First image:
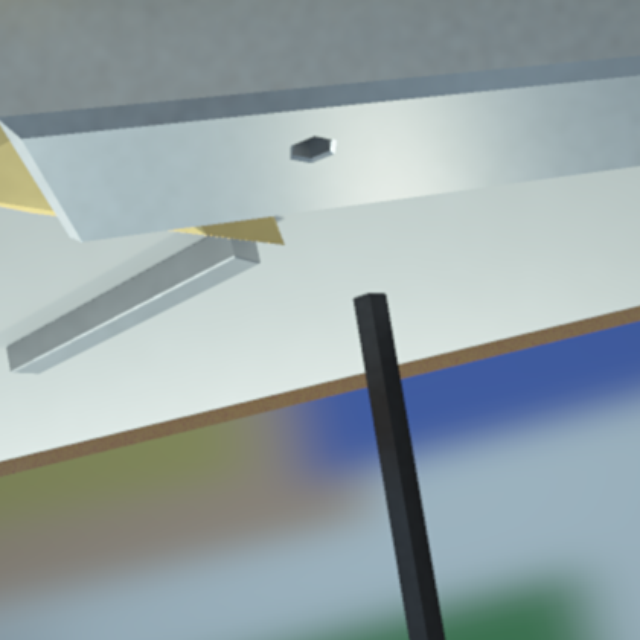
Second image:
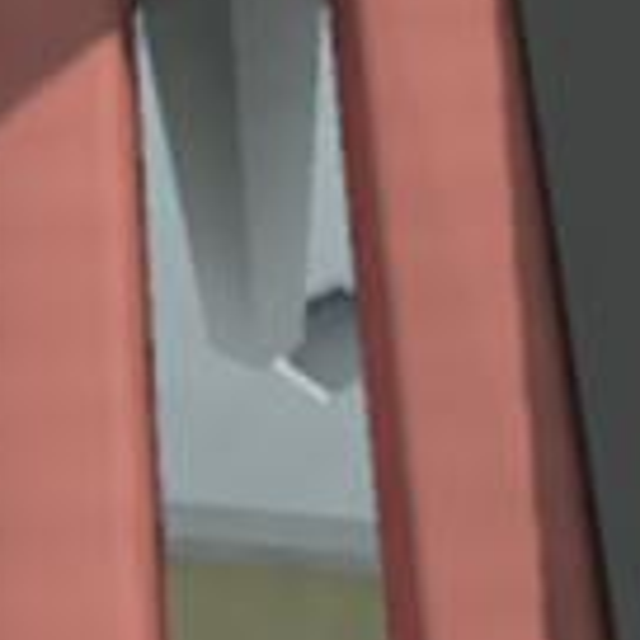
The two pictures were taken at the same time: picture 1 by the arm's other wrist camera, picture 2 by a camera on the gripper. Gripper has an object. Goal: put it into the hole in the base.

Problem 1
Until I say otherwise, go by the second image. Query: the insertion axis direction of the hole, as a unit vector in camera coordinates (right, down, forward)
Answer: [0.07, 0.12, 0.99]

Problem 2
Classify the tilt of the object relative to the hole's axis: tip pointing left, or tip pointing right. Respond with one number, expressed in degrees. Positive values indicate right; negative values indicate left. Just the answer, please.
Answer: -4

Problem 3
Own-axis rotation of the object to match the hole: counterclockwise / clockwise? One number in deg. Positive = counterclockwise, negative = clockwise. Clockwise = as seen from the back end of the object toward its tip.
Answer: -10

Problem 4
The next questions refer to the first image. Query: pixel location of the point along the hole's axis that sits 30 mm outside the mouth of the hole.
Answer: (379, 428)

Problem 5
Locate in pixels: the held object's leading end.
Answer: (369, 297)

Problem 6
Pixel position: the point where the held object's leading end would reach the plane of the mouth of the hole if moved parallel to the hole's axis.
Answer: (331, 140)

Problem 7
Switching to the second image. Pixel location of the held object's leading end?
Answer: (254, 319)

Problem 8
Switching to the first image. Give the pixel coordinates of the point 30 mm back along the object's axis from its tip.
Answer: (420, 600)

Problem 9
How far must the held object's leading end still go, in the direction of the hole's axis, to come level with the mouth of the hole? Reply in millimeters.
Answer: 17.1 mm

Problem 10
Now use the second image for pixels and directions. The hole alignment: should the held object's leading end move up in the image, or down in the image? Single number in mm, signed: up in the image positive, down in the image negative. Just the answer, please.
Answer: +1.3

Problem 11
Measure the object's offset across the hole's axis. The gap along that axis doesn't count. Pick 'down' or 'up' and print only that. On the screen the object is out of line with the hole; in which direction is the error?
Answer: down

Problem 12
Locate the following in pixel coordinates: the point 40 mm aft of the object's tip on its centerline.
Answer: (238, 106)

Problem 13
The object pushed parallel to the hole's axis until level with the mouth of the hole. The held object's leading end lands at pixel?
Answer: (286, 370)

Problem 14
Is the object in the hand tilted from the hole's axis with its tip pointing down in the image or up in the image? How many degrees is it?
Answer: 0°

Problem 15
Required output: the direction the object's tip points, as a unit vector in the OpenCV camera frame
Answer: [0.00, 0.12, 0.99]

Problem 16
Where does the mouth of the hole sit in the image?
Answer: (333, 338)

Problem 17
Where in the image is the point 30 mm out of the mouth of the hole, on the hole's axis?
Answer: (285, 226)

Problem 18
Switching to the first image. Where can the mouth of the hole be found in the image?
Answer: (313, 150)

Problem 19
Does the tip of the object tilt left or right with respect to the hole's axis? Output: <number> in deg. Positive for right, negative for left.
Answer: +4

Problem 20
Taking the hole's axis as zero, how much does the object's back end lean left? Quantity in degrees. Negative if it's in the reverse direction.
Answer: +4

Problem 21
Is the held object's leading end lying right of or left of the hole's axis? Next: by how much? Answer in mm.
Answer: Right, 2.1 mm

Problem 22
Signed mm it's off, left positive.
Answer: -2.1 mm
